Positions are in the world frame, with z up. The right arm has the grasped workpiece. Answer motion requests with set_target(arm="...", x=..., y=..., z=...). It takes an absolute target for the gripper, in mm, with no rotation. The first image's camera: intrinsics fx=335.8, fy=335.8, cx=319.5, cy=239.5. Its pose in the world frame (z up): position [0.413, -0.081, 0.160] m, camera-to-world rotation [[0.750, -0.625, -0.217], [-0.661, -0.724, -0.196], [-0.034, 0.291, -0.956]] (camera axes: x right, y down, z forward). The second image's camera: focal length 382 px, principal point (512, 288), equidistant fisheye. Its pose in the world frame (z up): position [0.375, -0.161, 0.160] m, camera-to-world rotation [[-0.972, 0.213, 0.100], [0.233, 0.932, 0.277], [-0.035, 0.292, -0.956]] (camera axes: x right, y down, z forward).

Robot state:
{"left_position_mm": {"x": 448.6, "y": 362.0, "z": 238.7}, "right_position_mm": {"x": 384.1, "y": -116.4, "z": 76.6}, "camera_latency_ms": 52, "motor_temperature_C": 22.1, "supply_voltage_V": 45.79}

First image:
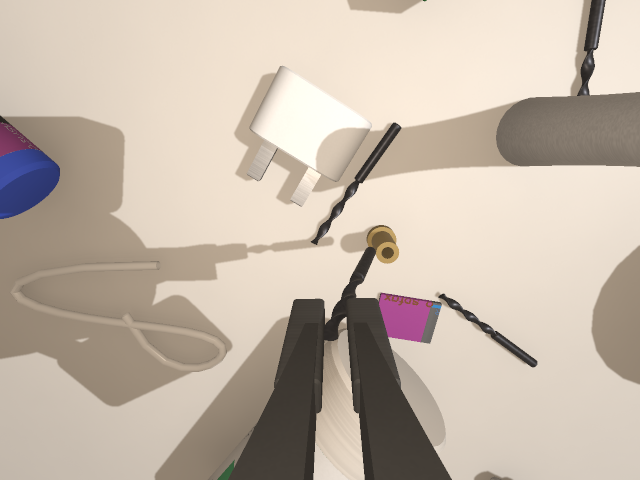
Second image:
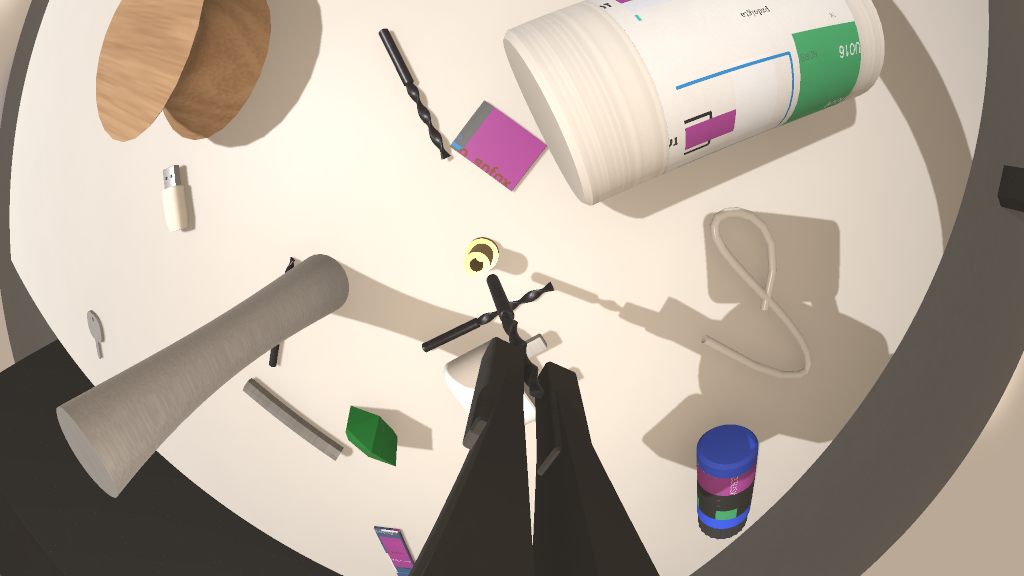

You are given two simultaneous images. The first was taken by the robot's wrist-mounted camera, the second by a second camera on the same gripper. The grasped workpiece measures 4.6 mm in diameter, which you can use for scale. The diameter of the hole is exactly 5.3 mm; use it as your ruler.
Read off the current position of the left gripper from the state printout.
{"x": 448.6, "y": 362.0, "z": 238.7}
